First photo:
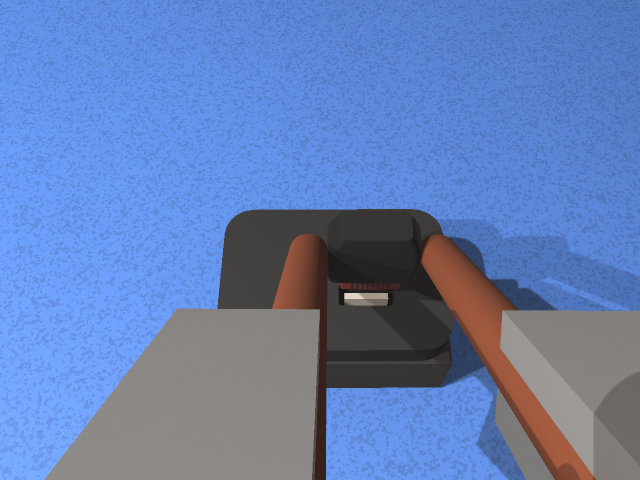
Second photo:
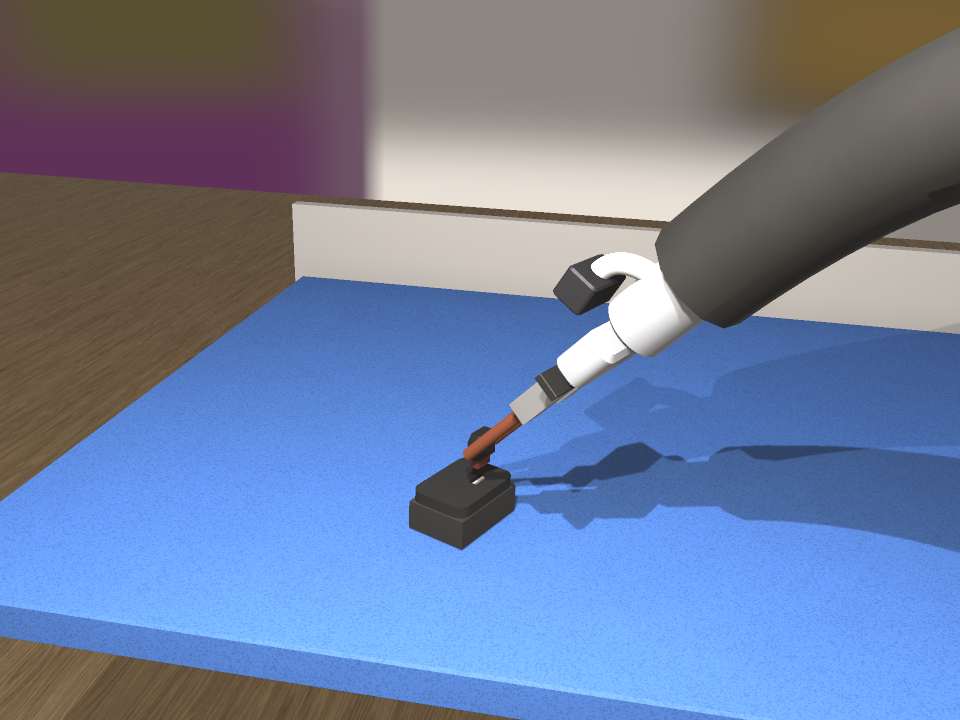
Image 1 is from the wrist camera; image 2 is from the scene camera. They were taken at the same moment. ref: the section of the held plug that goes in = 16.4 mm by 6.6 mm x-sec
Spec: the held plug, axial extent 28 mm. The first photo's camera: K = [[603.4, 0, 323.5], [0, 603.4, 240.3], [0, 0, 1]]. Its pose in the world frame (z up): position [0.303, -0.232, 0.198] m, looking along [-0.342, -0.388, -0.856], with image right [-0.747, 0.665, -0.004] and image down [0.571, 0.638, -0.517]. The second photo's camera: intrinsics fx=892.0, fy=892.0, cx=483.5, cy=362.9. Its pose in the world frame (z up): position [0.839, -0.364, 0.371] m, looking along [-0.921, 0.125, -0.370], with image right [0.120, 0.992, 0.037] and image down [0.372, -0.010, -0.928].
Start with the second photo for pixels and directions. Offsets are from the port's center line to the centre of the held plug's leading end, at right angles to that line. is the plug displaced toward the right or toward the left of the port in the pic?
toward the right

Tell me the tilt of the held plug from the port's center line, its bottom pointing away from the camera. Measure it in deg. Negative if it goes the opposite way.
0

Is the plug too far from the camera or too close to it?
Too close to the camera, by 1.0 mm.

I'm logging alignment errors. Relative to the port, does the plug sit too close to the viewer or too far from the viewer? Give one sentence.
It sits too close to the viewer.

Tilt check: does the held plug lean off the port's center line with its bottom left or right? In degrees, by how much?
0°
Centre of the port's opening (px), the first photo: [366, 294]
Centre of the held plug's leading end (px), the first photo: [369, 279]
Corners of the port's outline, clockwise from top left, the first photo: [338, 284], [393, 284], [395, 305], [338, 305]
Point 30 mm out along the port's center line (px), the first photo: [373, 243]
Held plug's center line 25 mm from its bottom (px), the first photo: [375, 232]
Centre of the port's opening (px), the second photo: [478, 479]
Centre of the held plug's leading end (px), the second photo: [480, 464]
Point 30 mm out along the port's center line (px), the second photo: [479, 444]
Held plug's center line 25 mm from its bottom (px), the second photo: [481, 434]
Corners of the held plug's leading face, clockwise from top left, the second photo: [470, 467], [483, 459], [490, 461], [478, 469]
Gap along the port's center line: 13.3 mm
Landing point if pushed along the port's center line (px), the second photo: [480, 479]
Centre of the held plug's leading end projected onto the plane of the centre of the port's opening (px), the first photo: [366, 299]

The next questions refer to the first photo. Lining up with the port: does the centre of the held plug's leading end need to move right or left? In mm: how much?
Left, 0.2 mm
